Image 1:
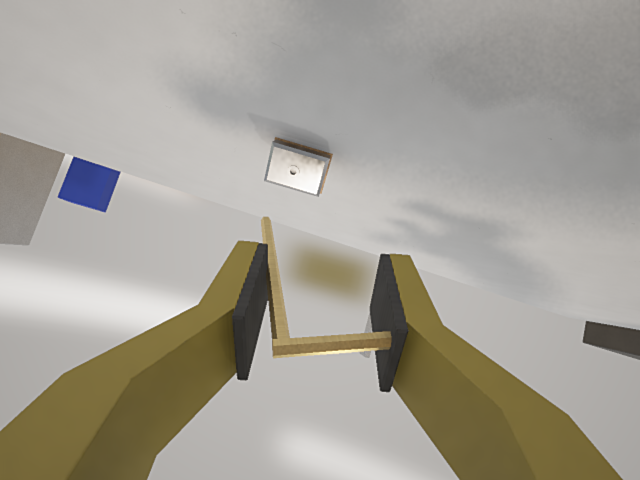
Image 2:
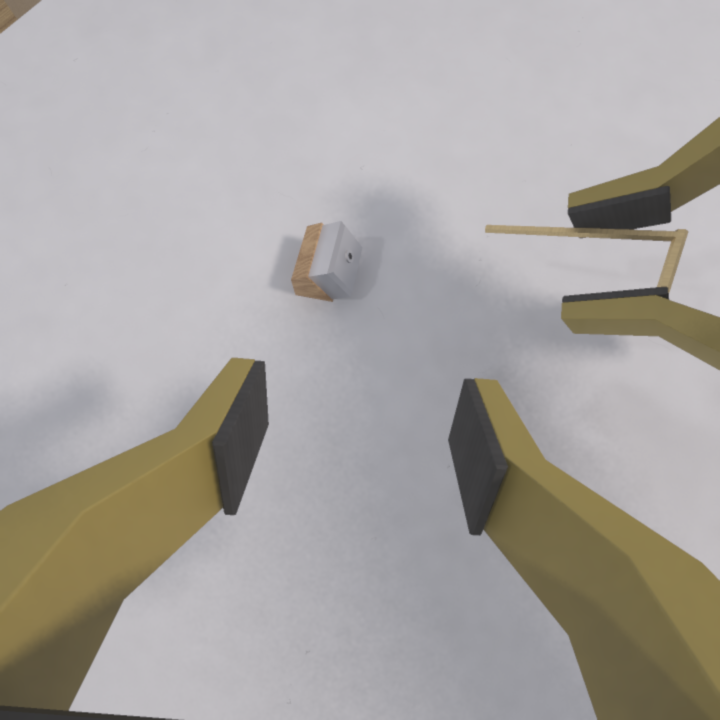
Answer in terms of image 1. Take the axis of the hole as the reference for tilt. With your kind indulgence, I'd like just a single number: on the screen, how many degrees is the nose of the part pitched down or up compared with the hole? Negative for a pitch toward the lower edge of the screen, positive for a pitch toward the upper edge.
+4°
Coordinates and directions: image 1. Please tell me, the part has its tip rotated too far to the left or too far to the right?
Too far to the left.
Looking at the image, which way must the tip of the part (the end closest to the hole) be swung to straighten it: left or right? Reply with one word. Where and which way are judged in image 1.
right
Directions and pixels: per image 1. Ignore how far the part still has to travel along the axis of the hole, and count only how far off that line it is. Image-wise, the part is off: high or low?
Low
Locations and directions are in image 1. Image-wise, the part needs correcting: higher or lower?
Higher
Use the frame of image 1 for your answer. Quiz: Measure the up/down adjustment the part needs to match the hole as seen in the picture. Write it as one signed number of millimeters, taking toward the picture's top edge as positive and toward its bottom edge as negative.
+3.4 mm
